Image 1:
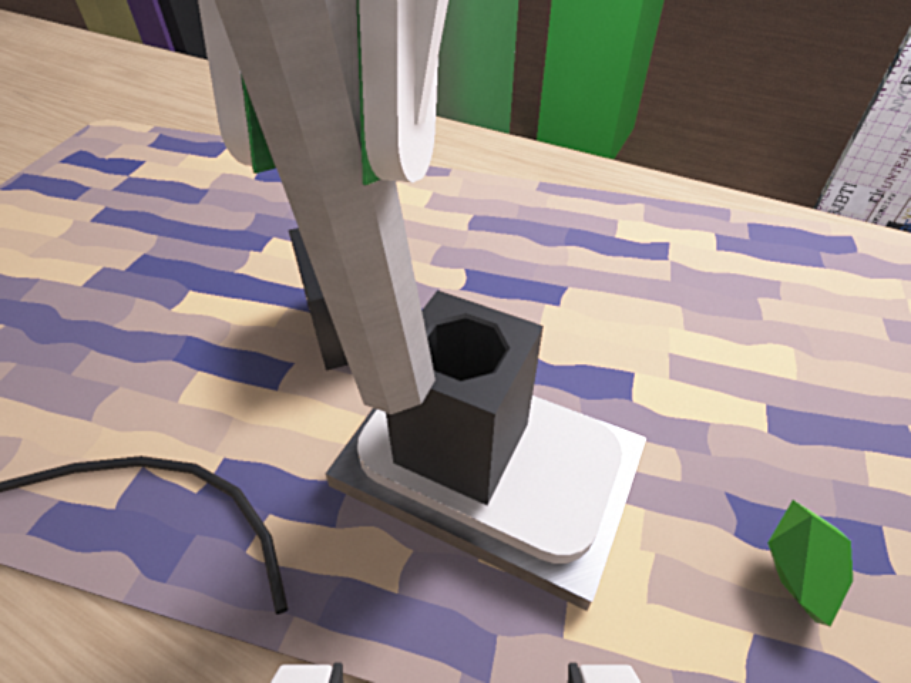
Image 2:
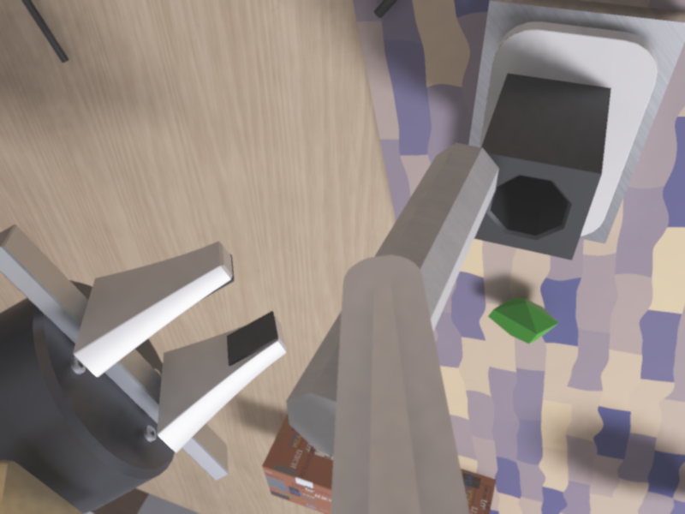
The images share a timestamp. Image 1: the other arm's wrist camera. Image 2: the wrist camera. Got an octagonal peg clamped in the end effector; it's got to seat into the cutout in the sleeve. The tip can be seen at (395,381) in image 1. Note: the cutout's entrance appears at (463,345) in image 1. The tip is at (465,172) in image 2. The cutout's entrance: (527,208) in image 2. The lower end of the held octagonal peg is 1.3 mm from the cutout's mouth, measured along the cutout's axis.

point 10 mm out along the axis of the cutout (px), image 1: (463,317)
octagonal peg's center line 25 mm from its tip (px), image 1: (374,304)
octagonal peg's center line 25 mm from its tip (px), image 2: (437,225)
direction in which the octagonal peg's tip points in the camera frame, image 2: [0.41, -0.61, 0.68]
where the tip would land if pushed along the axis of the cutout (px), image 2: (466,170)
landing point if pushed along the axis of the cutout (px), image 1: (395,384)

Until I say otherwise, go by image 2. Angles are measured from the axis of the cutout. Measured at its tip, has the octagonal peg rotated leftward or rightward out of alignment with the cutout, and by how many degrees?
Rightward, 4°

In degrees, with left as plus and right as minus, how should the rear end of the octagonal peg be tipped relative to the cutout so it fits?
-4°

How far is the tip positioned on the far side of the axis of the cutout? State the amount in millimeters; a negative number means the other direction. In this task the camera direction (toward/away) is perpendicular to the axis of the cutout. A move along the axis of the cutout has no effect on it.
-7

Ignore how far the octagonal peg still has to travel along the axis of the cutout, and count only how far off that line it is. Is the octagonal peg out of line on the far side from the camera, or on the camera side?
On the camera side, 7 mm.

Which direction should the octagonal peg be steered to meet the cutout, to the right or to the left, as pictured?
It should be steered to the right.

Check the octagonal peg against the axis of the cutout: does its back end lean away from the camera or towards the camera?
towards

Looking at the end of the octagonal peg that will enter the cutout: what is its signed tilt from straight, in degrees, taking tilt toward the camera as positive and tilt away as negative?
-4°
